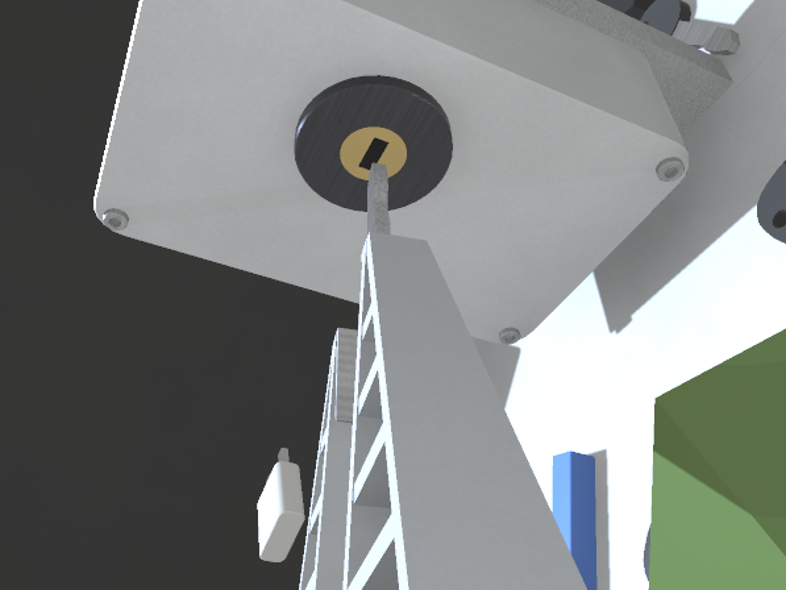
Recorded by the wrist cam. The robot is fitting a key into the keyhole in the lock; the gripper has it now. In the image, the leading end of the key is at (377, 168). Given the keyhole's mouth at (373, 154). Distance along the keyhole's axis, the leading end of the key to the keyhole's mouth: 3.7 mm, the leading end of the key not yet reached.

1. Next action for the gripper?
Roll the key 11° clockwise, as seen from its tail end. Shift the key 0.8 mm left. Then guide it straight in.

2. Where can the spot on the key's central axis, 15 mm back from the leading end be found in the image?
(379, 220)

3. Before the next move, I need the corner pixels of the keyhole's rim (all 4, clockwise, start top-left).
(374, 137), (389, 142), (372, 171), (358, 166)

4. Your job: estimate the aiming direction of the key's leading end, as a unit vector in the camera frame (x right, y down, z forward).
[0.00, -0.76, 0.65]

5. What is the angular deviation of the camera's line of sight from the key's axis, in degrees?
39°

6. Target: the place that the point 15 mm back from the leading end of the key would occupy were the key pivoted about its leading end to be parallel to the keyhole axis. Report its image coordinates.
(379, 220)
